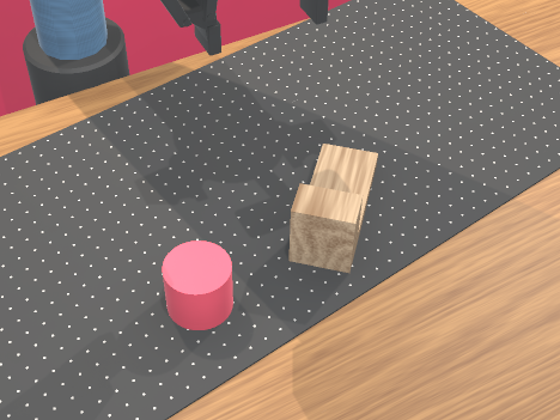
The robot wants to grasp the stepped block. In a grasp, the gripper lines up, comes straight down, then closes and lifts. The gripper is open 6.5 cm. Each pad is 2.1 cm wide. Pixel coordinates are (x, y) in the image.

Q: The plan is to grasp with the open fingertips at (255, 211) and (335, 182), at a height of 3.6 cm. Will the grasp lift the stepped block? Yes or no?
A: No
